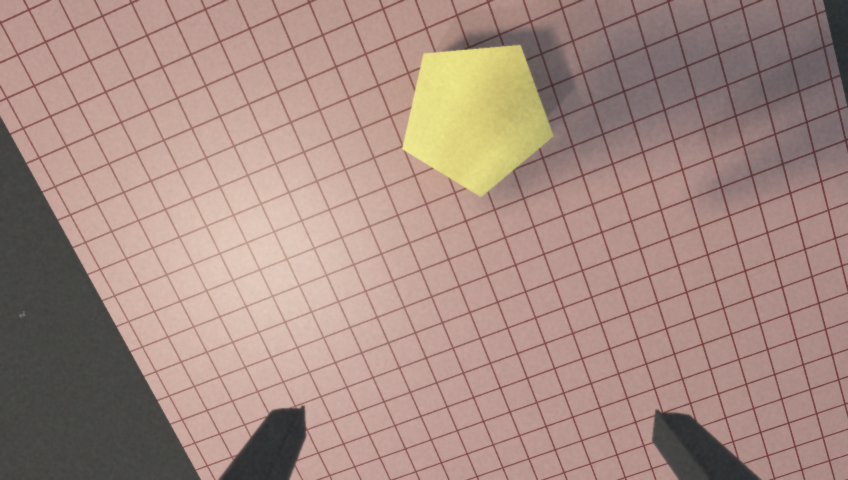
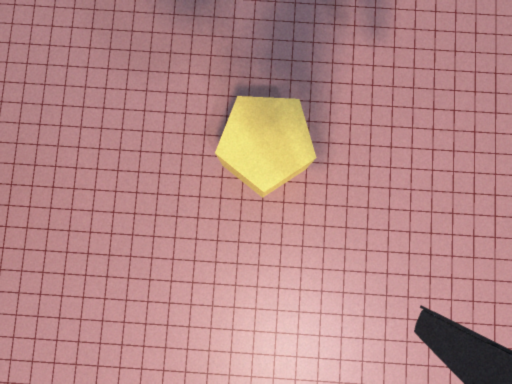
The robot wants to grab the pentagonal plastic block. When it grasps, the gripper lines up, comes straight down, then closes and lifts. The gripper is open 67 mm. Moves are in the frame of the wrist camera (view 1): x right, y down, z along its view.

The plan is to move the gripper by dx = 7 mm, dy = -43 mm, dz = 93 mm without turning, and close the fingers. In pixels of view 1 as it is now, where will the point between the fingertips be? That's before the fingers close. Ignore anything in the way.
(472, 219)

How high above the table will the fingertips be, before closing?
18 mm

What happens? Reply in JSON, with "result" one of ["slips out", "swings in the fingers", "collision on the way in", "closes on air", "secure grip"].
{"result": "closes on air"}

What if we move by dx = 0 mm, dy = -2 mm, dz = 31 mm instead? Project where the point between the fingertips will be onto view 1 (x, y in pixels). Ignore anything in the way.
(466, 371)

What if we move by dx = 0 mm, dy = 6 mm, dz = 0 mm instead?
(479, 455)

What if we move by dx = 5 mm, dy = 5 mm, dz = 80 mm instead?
(470, 359)
